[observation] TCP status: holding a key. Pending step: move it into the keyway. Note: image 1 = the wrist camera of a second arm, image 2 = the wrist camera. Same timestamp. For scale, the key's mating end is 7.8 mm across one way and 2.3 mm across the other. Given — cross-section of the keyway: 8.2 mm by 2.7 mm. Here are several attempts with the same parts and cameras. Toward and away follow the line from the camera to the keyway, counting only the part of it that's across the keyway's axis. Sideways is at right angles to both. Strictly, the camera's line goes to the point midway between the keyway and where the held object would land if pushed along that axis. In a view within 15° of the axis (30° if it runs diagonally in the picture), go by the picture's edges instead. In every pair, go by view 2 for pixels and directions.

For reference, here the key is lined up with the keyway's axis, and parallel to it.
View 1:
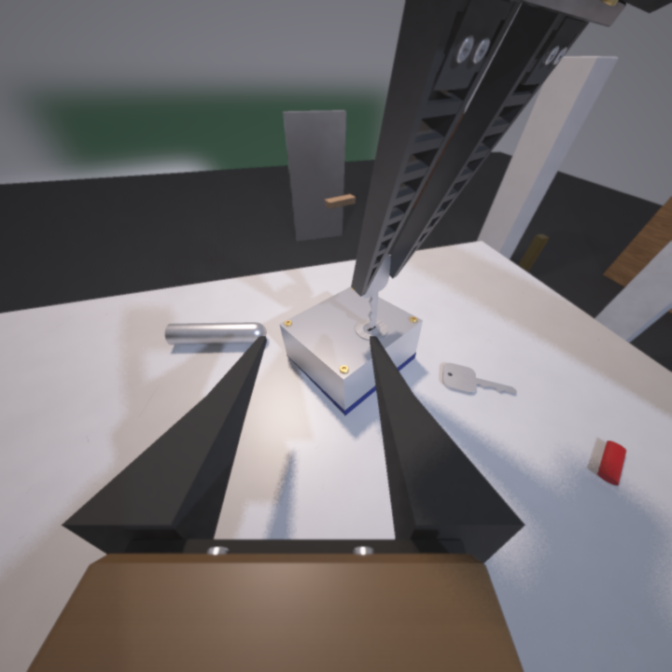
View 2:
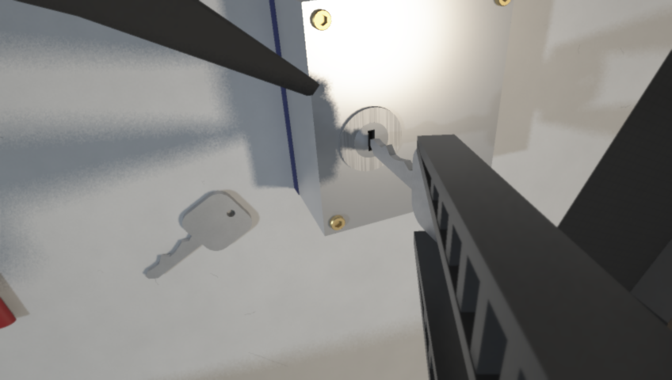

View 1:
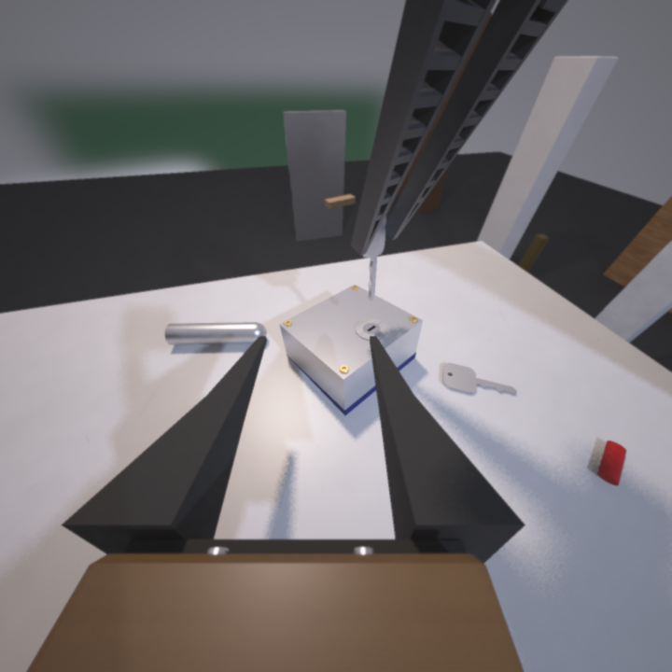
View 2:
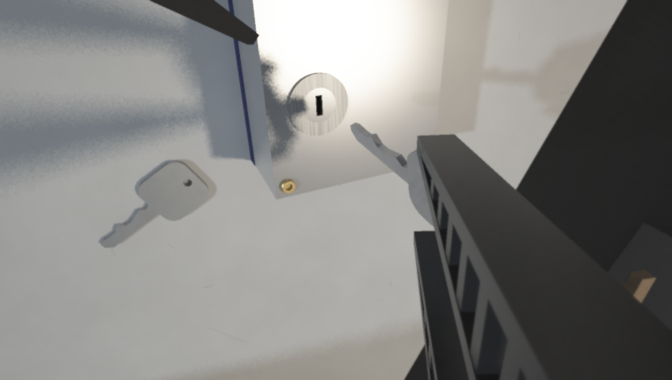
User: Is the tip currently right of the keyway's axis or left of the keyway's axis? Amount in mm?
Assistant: Right, 3.1 mm
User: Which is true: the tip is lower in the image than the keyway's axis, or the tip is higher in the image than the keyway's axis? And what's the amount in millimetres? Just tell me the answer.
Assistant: Lower, 0.7 mm
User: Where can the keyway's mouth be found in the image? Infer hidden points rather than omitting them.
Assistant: (319,105)
